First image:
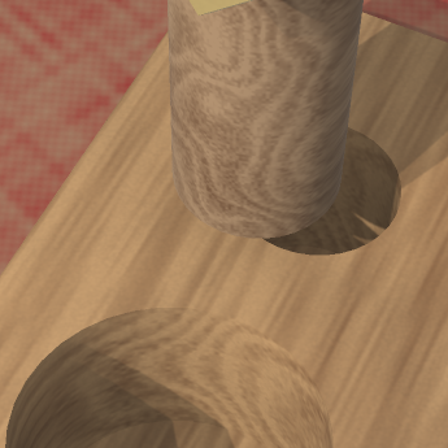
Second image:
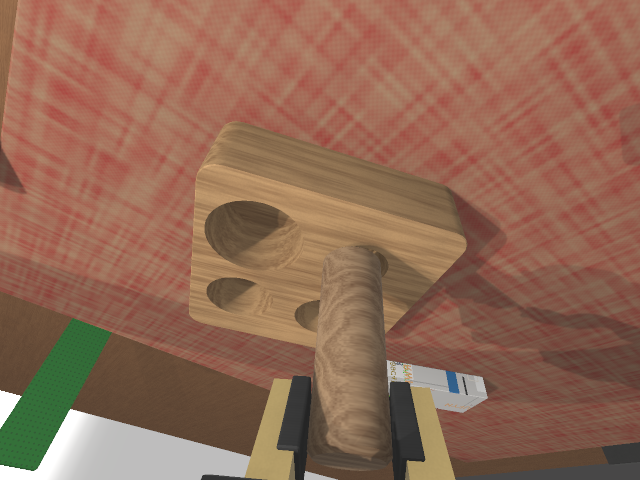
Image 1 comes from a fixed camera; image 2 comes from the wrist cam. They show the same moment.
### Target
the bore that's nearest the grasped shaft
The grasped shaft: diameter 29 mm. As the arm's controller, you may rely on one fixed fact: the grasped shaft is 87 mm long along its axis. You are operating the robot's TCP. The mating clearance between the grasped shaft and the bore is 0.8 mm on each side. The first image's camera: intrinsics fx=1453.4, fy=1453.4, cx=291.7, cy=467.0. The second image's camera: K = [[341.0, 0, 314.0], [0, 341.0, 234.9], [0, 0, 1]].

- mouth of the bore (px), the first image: (315, 186)
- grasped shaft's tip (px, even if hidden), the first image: (256, 178)
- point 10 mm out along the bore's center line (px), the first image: (319, 148)
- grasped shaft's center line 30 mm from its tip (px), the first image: (262, 50)
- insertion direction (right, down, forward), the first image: [-0.05, 0.49, 0.87]
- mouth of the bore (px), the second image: (359, 266)
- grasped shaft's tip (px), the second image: (351, 262)
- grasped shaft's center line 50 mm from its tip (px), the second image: (350, 356)
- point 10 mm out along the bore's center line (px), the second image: (359, 281)
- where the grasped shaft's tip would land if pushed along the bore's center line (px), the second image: (351, 254)
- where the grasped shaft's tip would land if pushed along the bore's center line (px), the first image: (255, 200)
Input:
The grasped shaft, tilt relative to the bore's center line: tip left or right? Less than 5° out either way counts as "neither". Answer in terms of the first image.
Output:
neither
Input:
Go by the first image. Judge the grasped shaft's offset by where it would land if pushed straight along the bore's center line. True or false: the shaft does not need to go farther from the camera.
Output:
False
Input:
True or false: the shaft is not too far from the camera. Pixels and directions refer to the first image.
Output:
True
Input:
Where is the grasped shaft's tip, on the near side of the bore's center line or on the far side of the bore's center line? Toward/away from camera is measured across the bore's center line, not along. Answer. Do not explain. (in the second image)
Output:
near side
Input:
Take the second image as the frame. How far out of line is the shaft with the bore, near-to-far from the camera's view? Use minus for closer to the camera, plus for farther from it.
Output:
-10.4 mm
